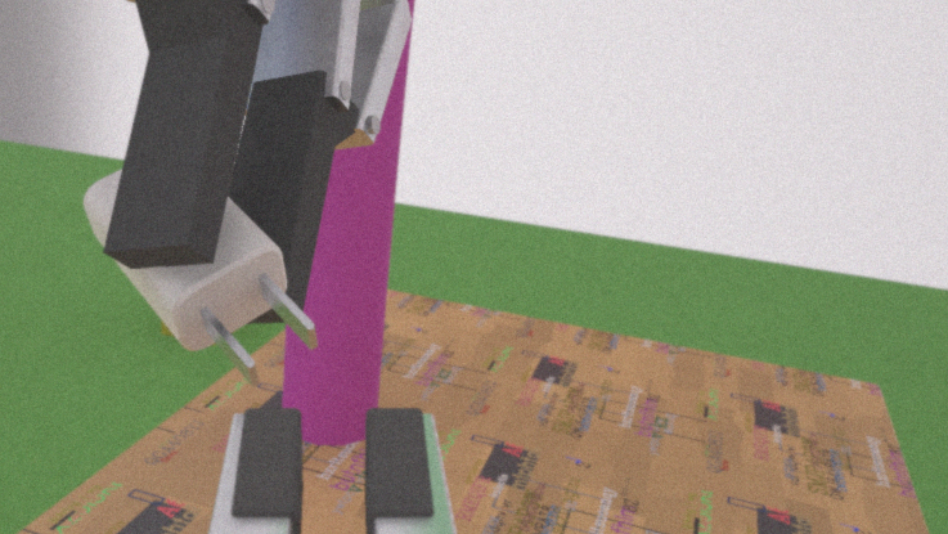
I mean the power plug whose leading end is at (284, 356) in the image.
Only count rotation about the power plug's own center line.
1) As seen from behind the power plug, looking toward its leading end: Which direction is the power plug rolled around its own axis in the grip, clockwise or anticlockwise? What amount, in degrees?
Anticlockwise, 28°

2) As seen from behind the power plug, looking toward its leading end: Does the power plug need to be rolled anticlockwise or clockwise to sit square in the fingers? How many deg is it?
Clockwise, 28°

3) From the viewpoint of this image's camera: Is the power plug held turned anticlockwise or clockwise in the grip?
Clockwise
